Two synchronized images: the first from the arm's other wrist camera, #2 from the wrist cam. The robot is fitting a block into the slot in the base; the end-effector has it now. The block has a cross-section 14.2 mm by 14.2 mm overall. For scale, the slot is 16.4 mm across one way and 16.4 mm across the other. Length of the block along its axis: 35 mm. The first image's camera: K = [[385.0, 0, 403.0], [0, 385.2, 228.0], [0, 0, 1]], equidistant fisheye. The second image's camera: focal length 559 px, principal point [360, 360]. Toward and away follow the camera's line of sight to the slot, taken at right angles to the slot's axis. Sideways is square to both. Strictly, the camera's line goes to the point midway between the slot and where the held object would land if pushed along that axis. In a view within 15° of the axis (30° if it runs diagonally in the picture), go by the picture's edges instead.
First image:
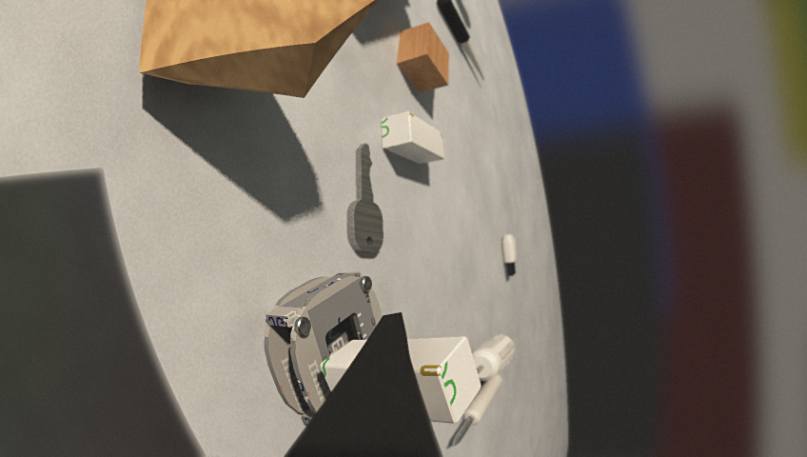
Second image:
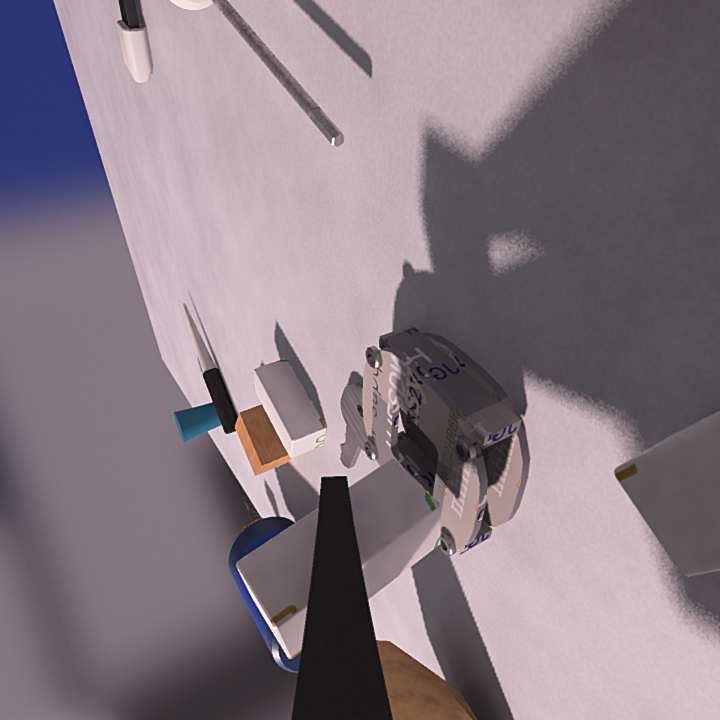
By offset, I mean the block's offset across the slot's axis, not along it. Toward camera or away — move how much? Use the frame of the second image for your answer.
7.6 mm away from the camera.
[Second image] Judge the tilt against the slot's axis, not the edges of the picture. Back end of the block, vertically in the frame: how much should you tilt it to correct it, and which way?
8°, up
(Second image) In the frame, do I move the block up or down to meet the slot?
up
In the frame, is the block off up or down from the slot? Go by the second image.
down
